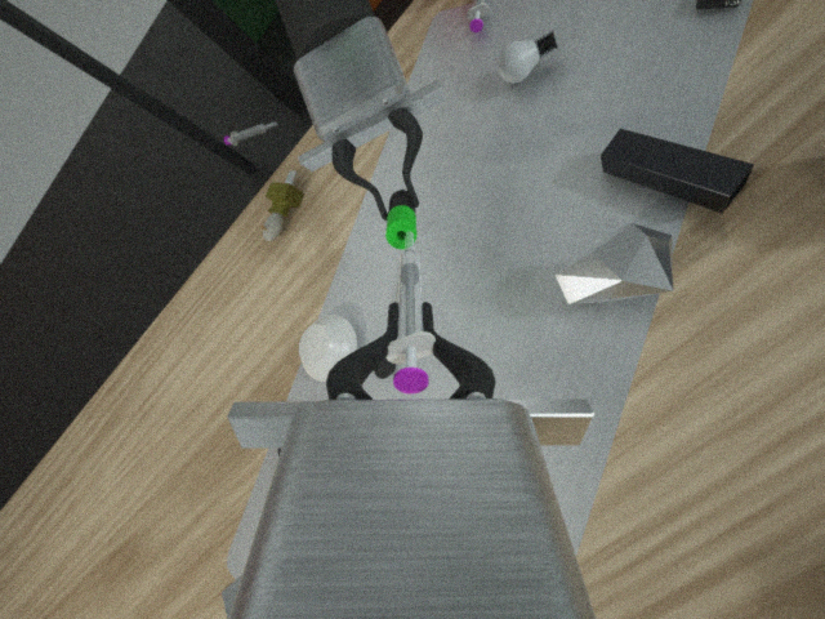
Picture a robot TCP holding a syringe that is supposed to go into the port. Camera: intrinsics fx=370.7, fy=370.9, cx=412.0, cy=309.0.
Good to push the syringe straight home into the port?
No. Swing the syringe's back end 2 degrees toward the camera, pivoting on its leading end. Shift the syringe 4.5 mm left and 2.6 mm away from the camera. Then slide it straight in.
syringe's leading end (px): (409, 234)
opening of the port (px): (401, 235)
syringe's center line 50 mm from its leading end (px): (410, 288)
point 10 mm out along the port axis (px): (400, 243)
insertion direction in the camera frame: [-0.01, -0.59, 0.81]
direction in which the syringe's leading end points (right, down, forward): [-0.01, -0.63, 0.78]
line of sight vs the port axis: 25 degrees
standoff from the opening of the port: 4.7 mm
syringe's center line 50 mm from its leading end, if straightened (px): (409, 284)
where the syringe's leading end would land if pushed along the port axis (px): (409, 231)
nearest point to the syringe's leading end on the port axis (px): (401, 239)
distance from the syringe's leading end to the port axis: 5.2 mm
